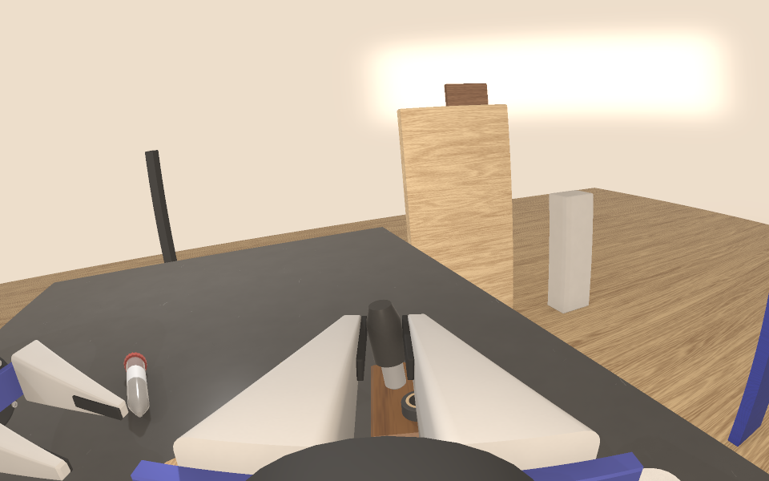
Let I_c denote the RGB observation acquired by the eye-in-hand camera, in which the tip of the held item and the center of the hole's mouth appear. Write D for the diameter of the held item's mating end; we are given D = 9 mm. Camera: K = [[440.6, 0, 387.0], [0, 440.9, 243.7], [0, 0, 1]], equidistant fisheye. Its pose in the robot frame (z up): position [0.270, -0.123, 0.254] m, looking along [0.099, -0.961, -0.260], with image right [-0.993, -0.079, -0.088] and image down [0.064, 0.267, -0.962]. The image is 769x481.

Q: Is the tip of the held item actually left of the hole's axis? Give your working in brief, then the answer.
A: Leading end at (396, 384), hole at (419, 399)
Gap along the axis ≈ 8.6 mm
Pushed straight in, it lands at (397, 401)
Its miss has a component of 22.0 px left
Scale that way ≈ 2.33 px/mm
Offset = 22.0 / 2.33 = 9.4 mm
So: Yes
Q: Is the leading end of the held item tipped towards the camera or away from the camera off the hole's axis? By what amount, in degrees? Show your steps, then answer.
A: Leading end at (396, 384)
30 mm back along its center line: (383, 324)
If it were straight, that would be at (389, 321)
The difference has a component of 1.8 px towards the camera
At about 1.09 px/mm, that's 1.8 / 1.09 = 1.7 mm
Its tail end leans asin(1.7 / 30) = 3° that way, so its leading end points away from the camera
So: Away, 3°
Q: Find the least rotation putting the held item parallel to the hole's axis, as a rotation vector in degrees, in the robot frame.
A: [4, -4, 0]
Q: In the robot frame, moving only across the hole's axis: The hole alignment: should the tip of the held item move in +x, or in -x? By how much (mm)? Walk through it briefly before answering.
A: Move right ≈ 9.4 mm, along [-1.00, -0.08, 0.00]
Move away from the camera ≈ -0.3 mm, along [0.08, -1.00, 0.00]
x: 9.4 × -1.0 + -0.3 × 0.08 = -9.4 mm
So: -x, 9.4 mm
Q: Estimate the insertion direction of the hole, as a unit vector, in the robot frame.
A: [0.00, 0.00, -1.00]
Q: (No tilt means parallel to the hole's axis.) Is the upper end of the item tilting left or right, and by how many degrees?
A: Left, 5 degrees
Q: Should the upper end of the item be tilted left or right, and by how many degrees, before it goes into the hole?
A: Right, 5 degrees
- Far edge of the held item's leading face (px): (395, 380)
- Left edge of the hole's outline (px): (408, 400)
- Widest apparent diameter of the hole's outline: 22 px
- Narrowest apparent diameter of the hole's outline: 12 px
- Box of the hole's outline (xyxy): [408, 393, 430, 406]
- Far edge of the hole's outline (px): (418, 393)
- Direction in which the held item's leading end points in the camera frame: [0.17, 0.94, 0.31]
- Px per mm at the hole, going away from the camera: 1.3
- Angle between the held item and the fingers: 83°
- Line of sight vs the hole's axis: 54°
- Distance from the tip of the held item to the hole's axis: 9.4 mm
